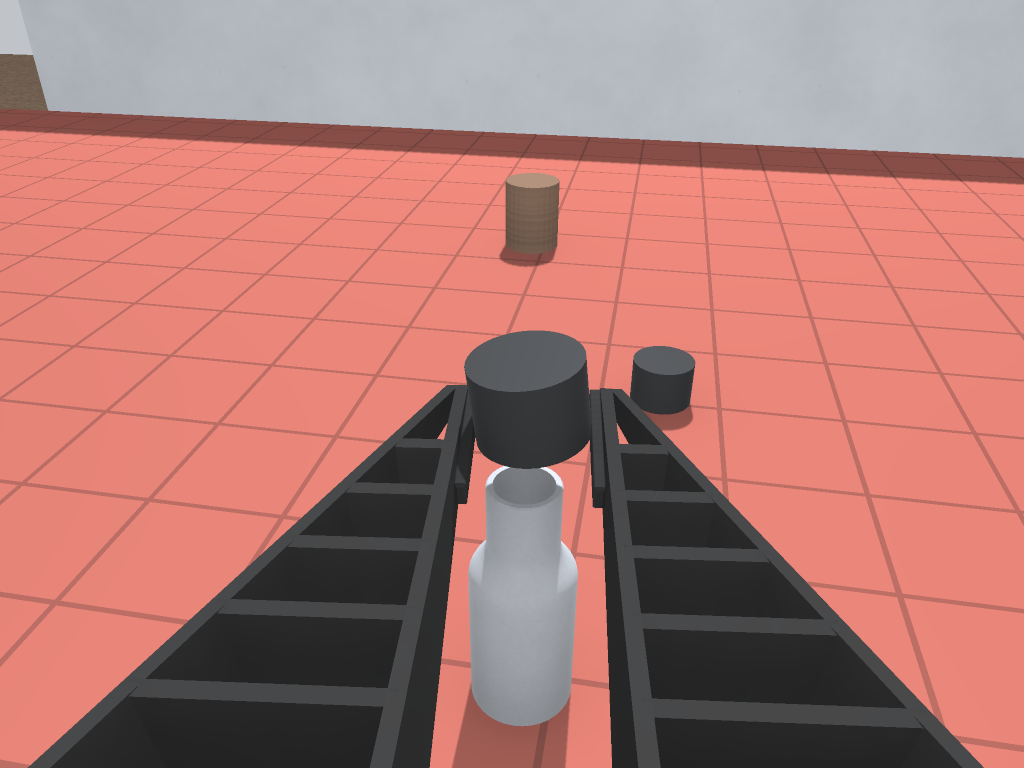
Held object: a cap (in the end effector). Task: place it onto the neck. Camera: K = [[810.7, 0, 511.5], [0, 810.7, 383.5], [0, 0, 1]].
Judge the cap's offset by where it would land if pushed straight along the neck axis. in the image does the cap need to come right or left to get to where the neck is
left
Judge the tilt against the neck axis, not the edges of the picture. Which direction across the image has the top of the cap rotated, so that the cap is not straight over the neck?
Left
